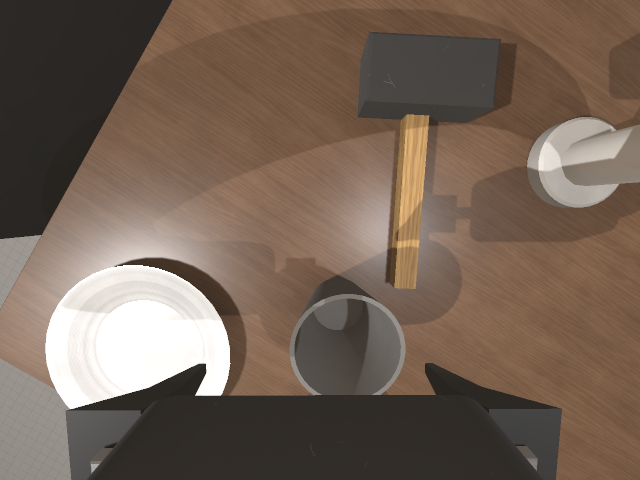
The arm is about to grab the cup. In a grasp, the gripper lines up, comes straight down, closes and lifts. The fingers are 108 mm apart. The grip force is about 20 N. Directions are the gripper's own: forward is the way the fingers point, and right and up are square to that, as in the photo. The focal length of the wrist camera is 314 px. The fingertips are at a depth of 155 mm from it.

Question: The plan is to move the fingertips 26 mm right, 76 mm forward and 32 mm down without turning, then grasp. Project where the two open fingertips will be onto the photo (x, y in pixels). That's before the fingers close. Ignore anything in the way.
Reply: (278, 356) and (423, 355)

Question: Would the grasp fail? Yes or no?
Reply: Yes
